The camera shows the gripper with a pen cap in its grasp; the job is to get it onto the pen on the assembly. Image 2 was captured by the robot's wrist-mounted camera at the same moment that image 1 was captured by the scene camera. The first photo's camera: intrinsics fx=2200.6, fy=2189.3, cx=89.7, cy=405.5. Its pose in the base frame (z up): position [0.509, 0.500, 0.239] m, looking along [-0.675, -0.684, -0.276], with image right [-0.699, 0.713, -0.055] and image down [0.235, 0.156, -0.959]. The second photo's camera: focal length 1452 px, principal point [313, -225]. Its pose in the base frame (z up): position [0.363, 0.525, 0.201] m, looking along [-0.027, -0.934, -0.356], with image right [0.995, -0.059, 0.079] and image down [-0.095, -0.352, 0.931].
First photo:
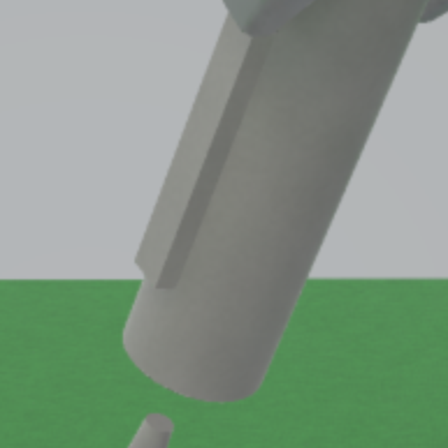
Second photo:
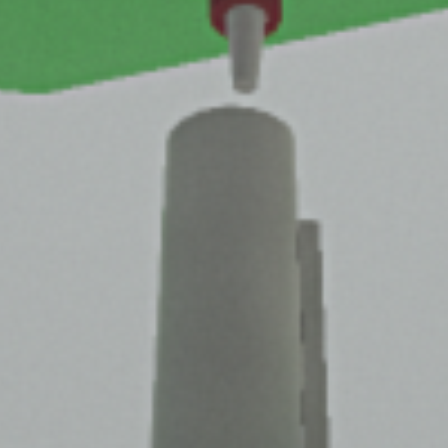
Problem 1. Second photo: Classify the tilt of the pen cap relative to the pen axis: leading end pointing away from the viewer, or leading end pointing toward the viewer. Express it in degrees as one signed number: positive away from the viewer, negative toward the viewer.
-1
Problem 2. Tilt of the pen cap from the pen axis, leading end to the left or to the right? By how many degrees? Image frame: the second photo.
0°
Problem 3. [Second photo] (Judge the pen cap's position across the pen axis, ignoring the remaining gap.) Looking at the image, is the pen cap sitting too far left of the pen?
Yes
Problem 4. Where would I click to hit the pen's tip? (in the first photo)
[159, 422]
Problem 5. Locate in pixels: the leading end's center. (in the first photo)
[192, 357]
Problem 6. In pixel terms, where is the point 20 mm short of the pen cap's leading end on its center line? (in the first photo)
[255, 201]
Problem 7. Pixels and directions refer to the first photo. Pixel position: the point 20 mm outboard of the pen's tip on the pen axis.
[224, 274]
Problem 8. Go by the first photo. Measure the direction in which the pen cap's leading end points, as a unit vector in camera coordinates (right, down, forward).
[-0.29, 0.77, 0.56]
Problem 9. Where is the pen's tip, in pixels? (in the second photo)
[245, 85]
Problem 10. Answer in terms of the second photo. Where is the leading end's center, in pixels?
[231, 143]
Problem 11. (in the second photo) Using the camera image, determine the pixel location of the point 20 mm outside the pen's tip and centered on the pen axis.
[244, 227]
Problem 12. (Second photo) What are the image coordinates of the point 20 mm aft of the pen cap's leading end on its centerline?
[229, 298]
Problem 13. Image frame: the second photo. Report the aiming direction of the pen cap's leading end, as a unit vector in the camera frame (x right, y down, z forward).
[-0.03, -0.66, 0.75]
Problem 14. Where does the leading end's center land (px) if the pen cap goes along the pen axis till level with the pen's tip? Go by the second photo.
[231, 90]
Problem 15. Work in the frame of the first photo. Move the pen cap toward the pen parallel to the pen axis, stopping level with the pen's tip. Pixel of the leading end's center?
[166, 415]
